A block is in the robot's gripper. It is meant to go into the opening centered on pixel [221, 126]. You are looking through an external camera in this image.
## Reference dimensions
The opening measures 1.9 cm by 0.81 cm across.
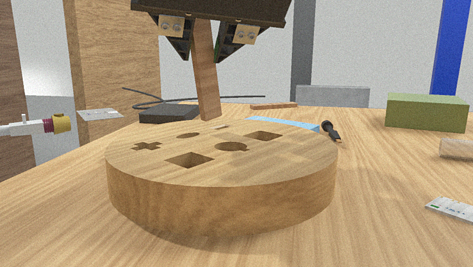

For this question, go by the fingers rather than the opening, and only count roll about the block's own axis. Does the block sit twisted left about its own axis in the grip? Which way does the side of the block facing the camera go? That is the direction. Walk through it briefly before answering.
Across its bottom, its midline runs from [204, 121] to [218, 115]
Square in the fingers, that would run from [202, 119] to [220, 116]
So it's rolled about 28° right
Answer: no

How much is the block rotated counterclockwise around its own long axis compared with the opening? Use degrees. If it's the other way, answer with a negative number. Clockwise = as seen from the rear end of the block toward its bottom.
-7

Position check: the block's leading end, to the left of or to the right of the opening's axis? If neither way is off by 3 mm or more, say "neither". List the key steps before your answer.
Bottom at [211, 118], opening at [221, 126]
Gap along the axis ≈ 12.7 mm
Pushed straight in, it lands at [211, 132]
Its miss has a component of 9.6 px left
Scale that way ≈ 1.12 px/mm
Offset = 9.6 / 1.12 = 8.6 mm
Answer: left

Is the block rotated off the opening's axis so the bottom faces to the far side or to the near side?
far side

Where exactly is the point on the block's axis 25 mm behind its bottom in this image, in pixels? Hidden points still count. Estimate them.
[207, 90]

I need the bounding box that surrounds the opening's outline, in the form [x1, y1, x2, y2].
[211, 124, 231, 129]

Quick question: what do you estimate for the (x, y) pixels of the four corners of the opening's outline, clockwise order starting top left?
[211, 128], [225, 124], [231, 125], [217, 129]

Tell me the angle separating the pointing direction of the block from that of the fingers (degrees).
36

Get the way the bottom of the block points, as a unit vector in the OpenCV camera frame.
[0.10, 0.93, 0.36]

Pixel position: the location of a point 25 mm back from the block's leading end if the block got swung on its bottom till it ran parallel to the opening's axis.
[211, 89]

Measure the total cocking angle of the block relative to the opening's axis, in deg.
9
